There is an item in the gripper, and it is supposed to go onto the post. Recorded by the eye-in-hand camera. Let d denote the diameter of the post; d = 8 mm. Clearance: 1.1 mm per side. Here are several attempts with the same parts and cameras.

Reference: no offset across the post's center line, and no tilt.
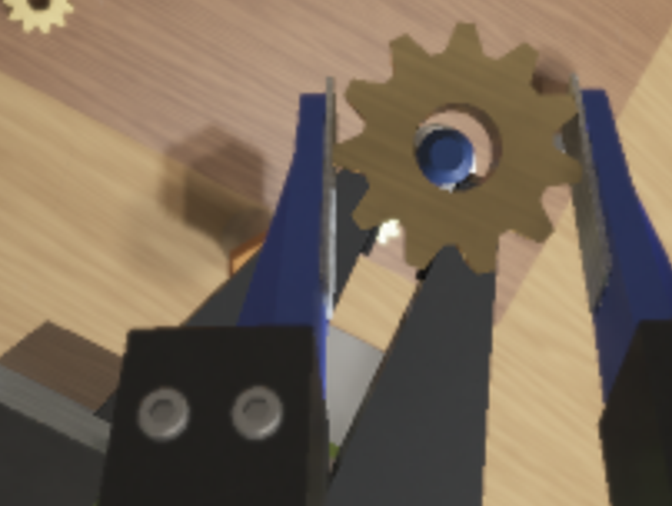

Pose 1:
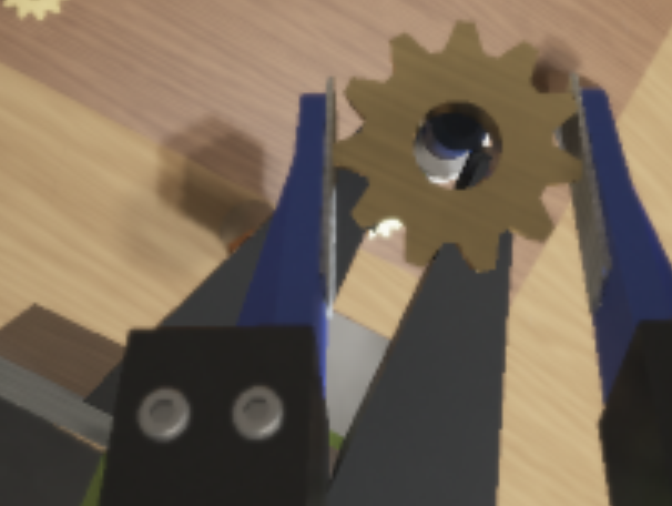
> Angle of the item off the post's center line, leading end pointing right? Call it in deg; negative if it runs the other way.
+0.5

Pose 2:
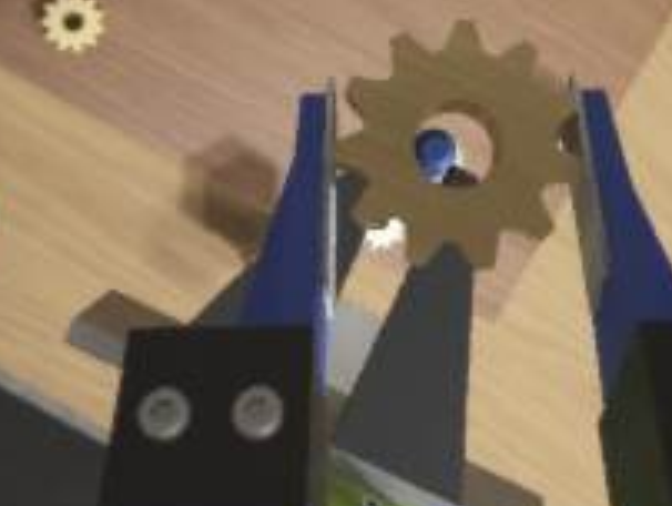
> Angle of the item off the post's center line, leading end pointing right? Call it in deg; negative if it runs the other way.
+0.3
